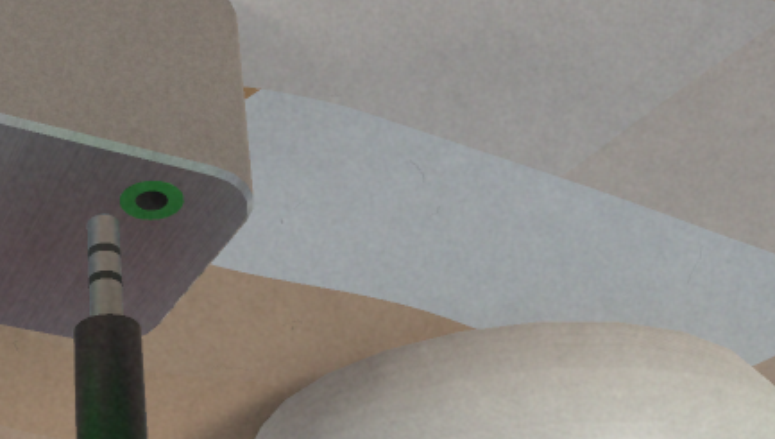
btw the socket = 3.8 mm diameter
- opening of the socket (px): [151, 200]
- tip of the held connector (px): [102, 220]
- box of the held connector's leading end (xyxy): [91, 213, 113, 226]
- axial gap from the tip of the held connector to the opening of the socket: 4.8 mm
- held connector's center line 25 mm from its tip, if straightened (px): [101, 428]
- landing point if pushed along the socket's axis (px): [103, 185]
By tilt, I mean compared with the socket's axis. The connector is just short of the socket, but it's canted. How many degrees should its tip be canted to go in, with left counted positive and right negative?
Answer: -2°
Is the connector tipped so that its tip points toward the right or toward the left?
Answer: Its tip points toward the left.
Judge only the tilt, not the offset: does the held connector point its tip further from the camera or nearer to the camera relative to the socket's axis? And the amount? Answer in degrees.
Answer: nearer, 1°
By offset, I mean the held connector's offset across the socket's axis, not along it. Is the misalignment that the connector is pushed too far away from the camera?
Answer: No
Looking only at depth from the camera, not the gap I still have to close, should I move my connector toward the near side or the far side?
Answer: Toward the far side.
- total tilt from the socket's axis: 2°
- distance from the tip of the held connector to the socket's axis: 6.2 mm
